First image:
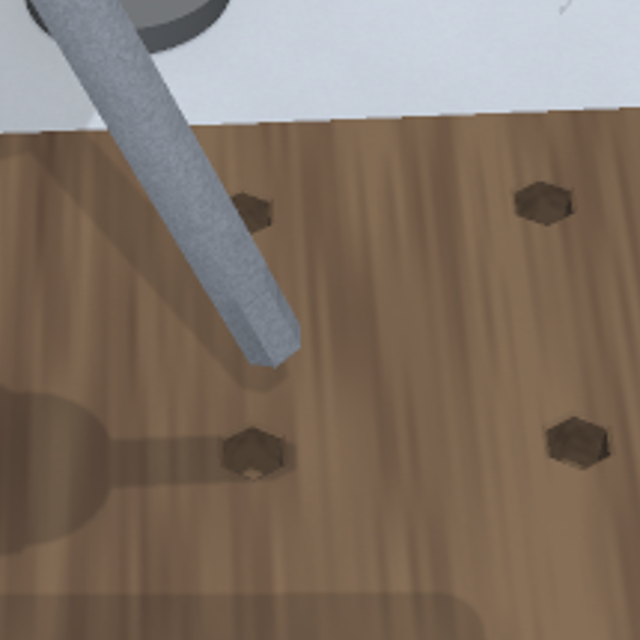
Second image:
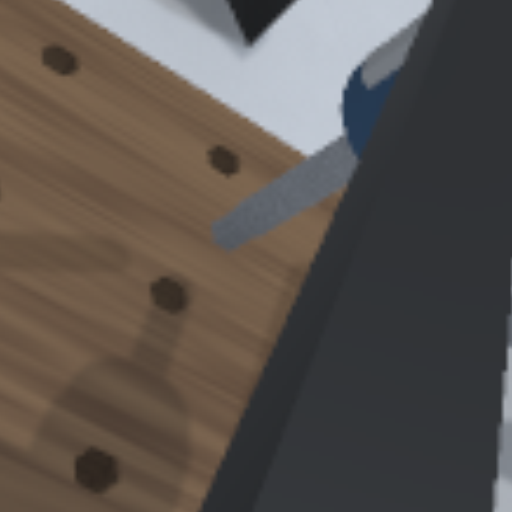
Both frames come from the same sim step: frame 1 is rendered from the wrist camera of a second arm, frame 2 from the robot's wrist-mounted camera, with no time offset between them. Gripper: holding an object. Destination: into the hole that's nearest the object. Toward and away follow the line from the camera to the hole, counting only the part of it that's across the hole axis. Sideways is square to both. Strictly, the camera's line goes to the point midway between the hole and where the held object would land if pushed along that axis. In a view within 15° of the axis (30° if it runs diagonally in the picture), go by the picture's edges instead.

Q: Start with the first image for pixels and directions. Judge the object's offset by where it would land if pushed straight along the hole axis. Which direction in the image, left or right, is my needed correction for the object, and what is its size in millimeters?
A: Left, 2.0 mm

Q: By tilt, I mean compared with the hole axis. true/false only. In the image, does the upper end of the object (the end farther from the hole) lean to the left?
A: true
